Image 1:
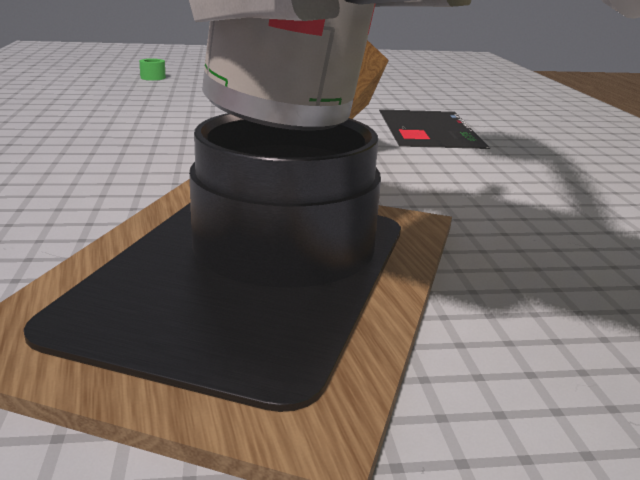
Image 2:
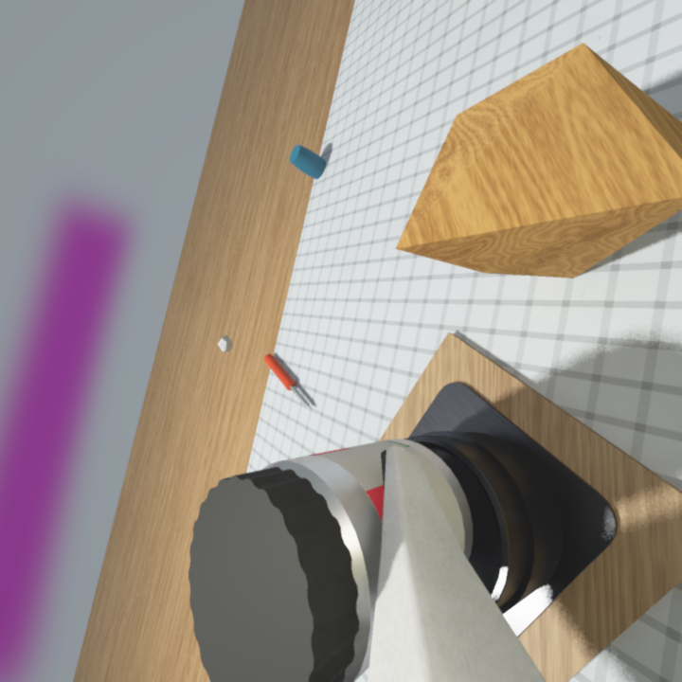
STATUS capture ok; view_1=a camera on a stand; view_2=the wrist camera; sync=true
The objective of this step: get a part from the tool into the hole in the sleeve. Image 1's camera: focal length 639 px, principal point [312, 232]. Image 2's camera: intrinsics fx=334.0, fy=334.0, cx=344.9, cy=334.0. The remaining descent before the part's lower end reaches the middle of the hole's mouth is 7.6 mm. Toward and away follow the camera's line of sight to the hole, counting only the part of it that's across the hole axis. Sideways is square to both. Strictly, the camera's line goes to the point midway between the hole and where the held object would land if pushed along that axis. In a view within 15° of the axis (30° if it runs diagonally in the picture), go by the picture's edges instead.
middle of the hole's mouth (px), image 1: [286, 130]
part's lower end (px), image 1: [275, 105]
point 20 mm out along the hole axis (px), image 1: [288, 70]
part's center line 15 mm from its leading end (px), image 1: [283, 60]
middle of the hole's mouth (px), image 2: [425, 521]
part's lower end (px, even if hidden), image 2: [407, 508]
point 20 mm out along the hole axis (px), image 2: [389, 530]
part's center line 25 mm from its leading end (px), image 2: [364, 529]
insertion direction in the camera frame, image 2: [0.75, 0.20, 0.63]
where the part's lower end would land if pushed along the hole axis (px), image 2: [419, 506]
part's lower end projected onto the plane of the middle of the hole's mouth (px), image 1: [275, 127]
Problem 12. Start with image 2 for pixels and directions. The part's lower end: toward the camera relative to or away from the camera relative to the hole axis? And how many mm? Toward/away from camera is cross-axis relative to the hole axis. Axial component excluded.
away, 1 mm
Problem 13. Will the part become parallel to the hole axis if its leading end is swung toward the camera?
yes
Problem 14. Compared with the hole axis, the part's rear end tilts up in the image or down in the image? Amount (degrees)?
down, 7.9°
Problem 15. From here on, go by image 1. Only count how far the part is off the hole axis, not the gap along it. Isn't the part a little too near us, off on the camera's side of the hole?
No
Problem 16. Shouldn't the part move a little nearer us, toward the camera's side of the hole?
Yes
